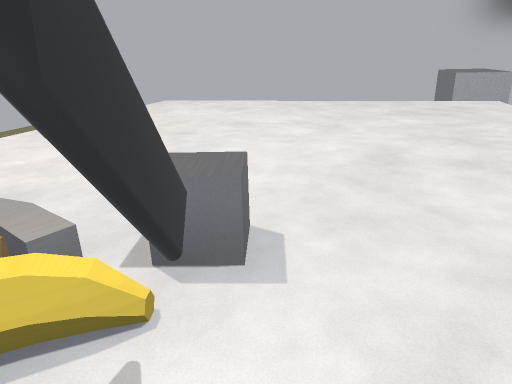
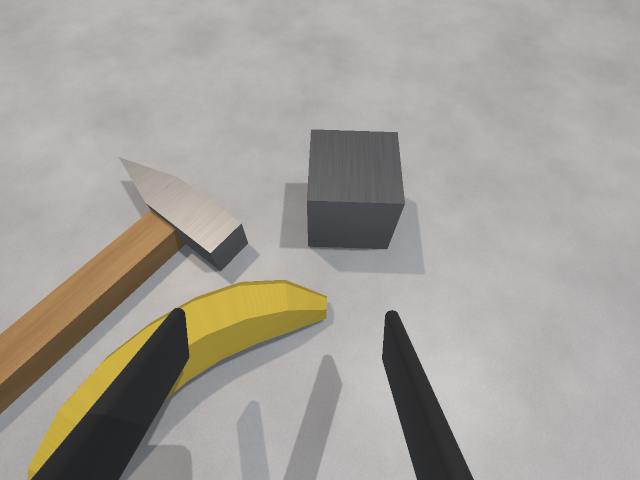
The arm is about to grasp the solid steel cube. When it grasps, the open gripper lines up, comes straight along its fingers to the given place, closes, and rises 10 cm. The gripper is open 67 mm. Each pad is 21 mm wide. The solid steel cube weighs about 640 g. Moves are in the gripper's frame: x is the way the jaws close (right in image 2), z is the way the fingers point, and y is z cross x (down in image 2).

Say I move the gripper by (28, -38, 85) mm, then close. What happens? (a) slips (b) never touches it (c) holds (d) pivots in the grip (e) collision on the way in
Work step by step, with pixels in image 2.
Open fingertips: (288, 188) and (412, 190)
Their height above the table: 17 mm
Way in: clear.
The fingers overlap it by 38 mm from their tips.
Width at the pads: 43 mm
Once gripped, the pads press on it head-on.
Weight: about 640 g
Center of mass: (350, 191)
The pads can hold that.
Answer: c

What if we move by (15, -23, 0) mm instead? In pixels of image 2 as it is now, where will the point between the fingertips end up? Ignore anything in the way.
(329, 274)

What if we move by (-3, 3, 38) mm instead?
(285, 295)

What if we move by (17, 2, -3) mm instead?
(336, 344)

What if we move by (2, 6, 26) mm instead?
(297, 316)

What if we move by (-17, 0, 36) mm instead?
(253, 291)

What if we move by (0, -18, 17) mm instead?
(289, 269)

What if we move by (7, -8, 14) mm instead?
(307, 297)
